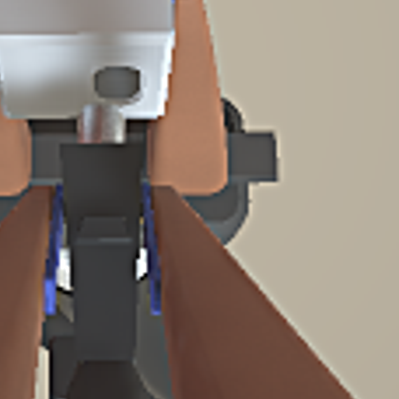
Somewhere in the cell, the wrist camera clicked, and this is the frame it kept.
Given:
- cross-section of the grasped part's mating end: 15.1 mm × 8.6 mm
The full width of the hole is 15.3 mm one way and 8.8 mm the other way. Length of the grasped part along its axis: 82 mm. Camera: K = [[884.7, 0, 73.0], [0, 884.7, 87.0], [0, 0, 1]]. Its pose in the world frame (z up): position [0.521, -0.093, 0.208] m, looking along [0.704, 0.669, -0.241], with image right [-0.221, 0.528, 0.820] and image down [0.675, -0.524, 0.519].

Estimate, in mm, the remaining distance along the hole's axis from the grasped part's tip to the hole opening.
7.5 mm

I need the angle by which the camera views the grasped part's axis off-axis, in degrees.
64

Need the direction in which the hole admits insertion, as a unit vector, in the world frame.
[-0.27, 0.78, -0.57]

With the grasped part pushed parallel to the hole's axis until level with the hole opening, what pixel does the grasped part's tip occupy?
(100, 83)

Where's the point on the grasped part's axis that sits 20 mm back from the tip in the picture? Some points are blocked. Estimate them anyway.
(102, 217)

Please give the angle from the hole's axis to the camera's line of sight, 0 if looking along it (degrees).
62

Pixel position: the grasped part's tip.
(100, 118)

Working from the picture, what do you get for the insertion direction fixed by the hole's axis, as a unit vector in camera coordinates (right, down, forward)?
[0.00, -0.89, 0.47]

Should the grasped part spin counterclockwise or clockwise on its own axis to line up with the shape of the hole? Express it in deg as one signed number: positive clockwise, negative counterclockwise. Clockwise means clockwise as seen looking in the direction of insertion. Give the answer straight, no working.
0

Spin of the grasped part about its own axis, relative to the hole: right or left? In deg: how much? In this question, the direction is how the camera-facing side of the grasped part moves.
0 degrees

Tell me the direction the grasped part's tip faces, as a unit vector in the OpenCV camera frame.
[-0.01, -0.88, 0.47]

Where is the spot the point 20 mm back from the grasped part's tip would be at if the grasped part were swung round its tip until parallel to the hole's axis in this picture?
(101, 217)

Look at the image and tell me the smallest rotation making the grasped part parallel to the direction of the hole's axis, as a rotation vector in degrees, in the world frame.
[0, 0, 0]

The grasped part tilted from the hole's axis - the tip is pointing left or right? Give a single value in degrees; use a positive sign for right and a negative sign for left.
0

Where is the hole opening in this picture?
(117, 86)
